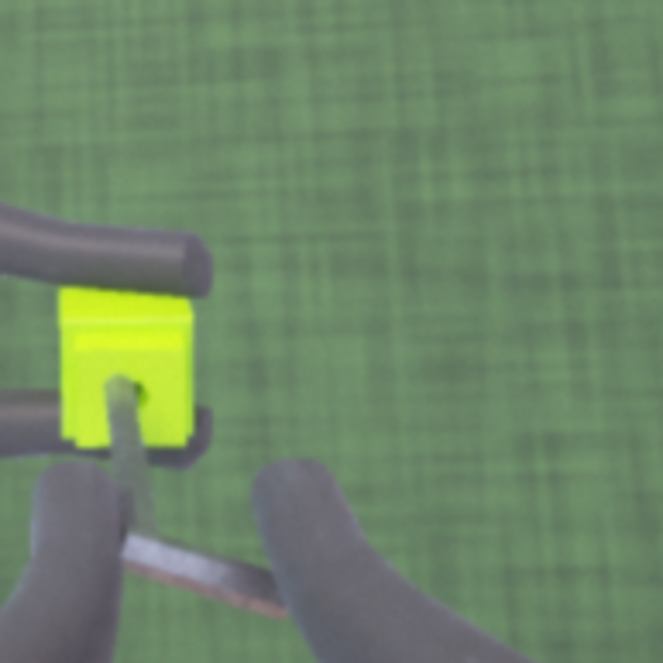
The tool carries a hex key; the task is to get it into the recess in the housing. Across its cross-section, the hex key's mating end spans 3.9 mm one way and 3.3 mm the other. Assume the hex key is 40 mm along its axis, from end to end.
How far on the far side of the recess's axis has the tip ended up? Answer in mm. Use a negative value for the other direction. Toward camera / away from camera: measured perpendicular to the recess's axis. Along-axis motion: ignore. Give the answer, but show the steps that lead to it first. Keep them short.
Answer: Tip at [119, 387], recess at [131, 397]
Gap along the axis ≈ 2.7 mm
Pushed straight in, it lands at [117, 378]
Its miss has a component of 20.2 px to the near side
Scale that way ≈ 8.27 px/mm
Offset = 20.2 / 8.27 = 2.4 mm
Final answer: -2.4
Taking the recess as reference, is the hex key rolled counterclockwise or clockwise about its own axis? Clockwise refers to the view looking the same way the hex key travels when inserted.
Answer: Clockwise
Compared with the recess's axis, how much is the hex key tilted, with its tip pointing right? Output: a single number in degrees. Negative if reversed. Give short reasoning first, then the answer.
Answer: Tip at [119, 387]
30 mm back along its center line: [135, 508]
If it were straight, that would be at [135, 508]
The difference has a component of 0.0 px left
At about 10.86 px/mm, that's 0.0 / 10.86 = 0.0 mm
Its rear end leans asin(0.0 / 30) = 0° that way
Final answer: 0
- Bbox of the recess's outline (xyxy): [112, 381, 149, 413]
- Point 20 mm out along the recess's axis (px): [142, 472]
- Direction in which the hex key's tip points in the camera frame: [0.02, -0.22, 0.98]
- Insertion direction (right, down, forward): [0.02, -0.22, 0.98]
